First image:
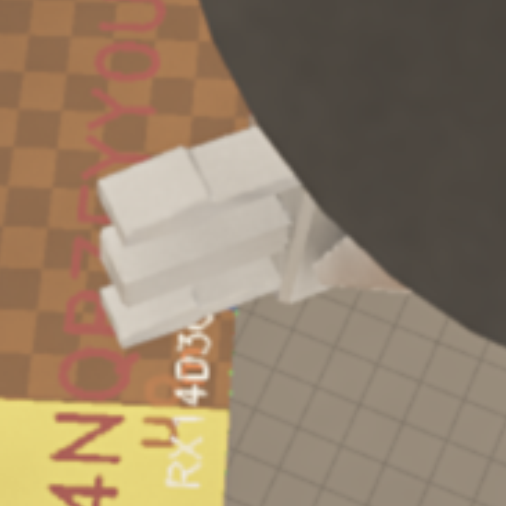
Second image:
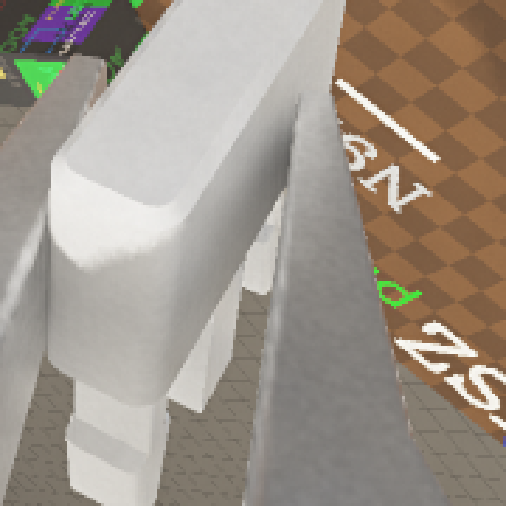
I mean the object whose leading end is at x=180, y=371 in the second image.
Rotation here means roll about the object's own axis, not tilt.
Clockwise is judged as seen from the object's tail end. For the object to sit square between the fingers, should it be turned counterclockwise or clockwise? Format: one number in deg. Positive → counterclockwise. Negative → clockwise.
17
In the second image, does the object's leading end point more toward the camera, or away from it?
away
